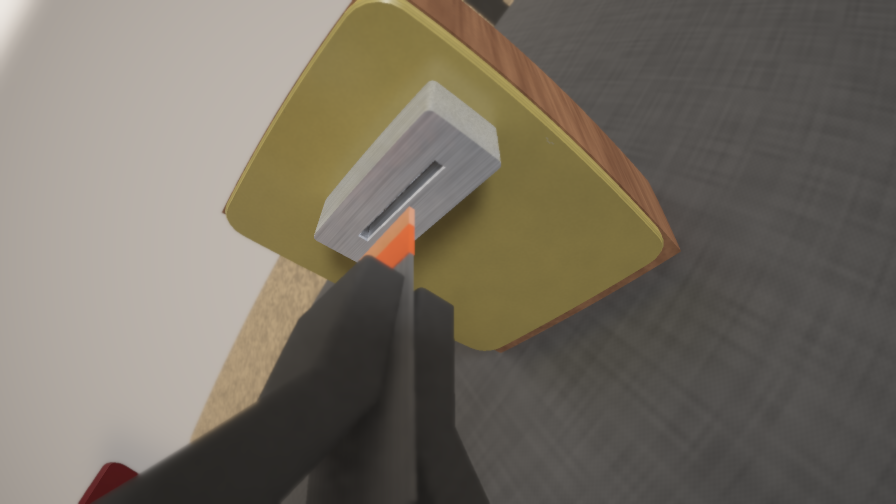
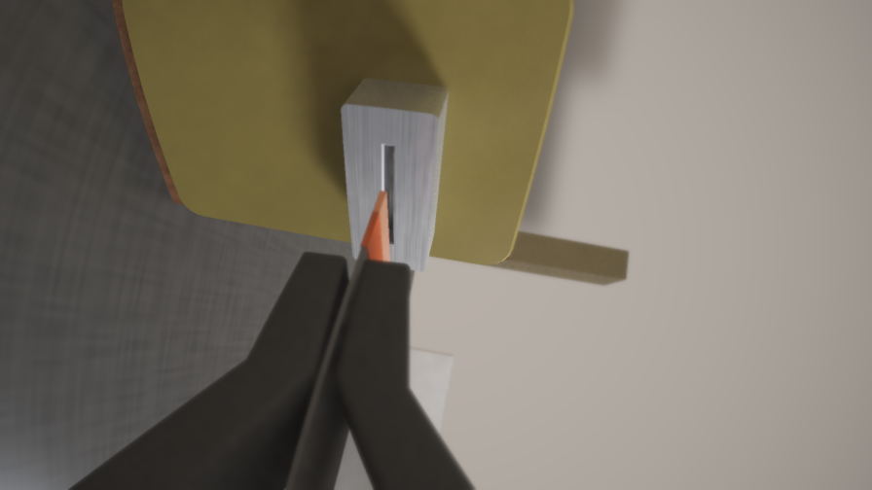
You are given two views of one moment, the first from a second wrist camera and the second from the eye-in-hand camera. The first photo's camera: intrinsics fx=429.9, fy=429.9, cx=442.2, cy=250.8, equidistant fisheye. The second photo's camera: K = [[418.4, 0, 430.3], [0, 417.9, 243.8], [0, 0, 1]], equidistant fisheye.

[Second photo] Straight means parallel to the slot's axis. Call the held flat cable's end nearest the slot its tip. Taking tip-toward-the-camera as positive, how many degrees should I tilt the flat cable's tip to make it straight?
-7 degrees

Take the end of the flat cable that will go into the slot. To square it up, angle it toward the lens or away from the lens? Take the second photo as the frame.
Away from the lens

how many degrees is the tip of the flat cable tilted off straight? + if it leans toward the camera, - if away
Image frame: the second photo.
+7°

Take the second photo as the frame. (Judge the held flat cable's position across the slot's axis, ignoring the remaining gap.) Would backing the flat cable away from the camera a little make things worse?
No

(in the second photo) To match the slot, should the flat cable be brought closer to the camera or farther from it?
Farther

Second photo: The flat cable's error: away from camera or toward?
Toward the camera.

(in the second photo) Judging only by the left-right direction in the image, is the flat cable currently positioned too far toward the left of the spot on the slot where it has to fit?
No

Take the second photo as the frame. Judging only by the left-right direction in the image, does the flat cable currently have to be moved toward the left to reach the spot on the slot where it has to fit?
Yes

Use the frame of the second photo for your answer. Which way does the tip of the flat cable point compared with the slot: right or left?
Left

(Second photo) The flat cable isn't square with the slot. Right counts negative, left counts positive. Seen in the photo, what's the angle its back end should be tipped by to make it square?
2°

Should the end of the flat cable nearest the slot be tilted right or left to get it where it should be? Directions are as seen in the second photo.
right
